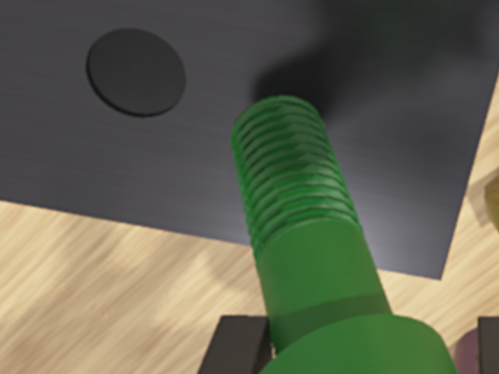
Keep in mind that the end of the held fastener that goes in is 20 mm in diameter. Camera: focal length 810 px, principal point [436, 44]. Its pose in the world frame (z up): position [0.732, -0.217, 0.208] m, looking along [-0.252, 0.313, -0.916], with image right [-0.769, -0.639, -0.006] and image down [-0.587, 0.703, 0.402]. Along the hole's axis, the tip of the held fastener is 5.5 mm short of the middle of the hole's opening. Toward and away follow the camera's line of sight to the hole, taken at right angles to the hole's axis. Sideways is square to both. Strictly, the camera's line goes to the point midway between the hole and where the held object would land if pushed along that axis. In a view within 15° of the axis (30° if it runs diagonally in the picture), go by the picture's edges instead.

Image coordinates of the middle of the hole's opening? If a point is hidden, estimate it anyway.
[136, 74]
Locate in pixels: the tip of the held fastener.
[276, 131]
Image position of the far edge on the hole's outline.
[116, 111]
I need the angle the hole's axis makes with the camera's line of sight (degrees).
33°
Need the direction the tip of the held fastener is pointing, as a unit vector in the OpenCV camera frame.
[-0.33, -0.51, 0.80]
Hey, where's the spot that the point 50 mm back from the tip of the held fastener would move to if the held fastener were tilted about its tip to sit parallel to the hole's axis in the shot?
[216, 292]
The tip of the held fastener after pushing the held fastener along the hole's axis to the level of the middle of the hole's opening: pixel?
[281, 119]
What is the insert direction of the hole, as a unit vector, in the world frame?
[0.00, 0.00, -1.00]
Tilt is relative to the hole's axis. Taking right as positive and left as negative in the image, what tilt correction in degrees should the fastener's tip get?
21°
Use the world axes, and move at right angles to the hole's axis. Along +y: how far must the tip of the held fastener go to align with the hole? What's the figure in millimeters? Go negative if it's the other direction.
10.9
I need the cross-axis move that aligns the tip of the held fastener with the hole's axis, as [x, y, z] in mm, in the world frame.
[30.2, 10.9, 0.0]
